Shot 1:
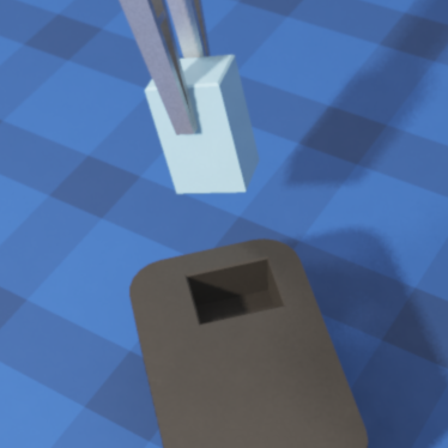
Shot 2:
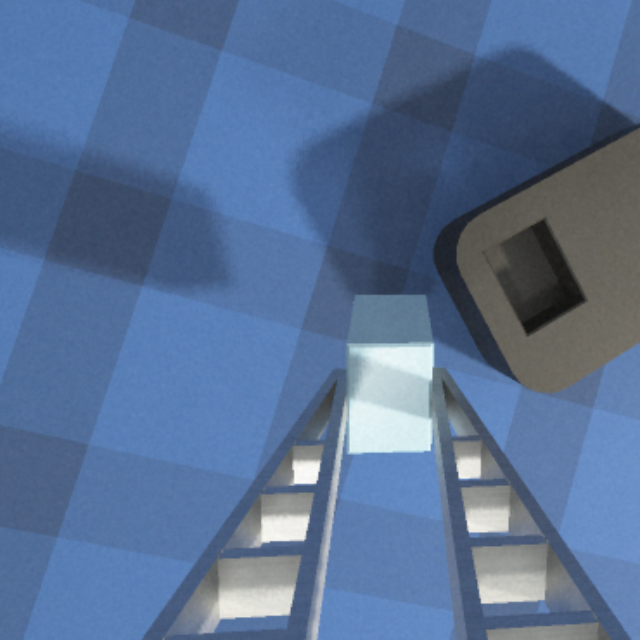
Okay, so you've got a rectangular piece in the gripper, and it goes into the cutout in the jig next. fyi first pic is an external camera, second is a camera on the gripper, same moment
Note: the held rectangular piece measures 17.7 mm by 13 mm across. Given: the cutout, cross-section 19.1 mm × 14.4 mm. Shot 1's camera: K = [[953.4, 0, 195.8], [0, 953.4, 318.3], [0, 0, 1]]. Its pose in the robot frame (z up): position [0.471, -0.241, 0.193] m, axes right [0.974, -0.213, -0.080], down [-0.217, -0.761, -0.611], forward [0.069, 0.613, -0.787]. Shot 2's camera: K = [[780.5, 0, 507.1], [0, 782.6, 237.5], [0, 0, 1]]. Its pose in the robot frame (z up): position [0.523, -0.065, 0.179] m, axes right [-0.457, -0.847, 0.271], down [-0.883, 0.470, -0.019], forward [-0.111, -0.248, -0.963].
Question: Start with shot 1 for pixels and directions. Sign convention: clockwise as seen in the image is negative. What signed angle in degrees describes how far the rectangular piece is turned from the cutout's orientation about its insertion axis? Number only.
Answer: -28.1
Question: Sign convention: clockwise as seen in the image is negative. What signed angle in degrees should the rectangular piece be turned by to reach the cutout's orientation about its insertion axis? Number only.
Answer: 28.1
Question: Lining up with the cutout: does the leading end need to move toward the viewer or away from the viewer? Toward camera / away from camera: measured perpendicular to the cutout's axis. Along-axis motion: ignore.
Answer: Toward
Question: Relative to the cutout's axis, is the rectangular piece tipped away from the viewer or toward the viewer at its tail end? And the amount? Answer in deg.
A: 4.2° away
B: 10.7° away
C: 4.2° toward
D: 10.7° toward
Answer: B
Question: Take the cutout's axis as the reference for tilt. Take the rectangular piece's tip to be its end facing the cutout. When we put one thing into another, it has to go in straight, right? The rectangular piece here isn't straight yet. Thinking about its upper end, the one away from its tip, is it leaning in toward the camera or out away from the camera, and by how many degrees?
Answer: Out away from the camera, 10.7 degrees.
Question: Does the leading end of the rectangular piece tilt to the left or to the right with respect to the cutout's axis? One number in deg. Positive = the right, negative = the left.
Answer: 8.9
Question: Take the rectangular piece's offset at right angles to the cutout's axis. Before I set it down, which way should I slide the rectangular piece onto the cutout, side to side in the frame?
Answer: Right
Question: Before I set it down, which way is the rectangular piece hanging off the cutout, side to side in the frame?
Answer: Left
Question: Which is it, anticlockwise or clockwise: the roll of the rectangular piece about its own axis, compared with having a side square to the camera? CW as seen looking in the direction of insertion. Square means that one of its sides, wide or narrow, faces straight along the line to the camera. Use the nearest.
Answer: Clockwise
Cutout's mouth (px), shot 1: x=234, y=289
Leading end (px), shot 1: x=218, y=178
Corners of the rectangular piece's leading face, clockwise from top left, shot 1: x=194, y=164, x=257, y=162, x=244, y=192, x=179, y=193
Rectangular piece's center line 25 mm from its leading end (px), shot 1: x=194, y=88
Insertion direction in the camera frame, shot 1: [0.08, 0.61, 0.79]
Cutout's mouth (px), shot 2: x=536, y=276
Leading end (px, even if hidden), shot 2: x=390, y=339
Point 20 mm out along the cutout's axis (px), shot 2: x=569, y=279
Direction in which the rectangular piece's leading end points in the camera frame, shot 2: [-0.14, -0.19, 0.97]
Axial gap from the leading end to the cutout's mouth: 4 mm
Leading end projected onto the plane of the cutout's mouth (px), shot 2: x=387, y=337
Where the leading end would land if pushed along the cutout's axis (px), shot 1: x=219, y=189
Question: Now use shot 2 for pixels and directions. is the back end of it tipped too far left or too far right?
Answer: left
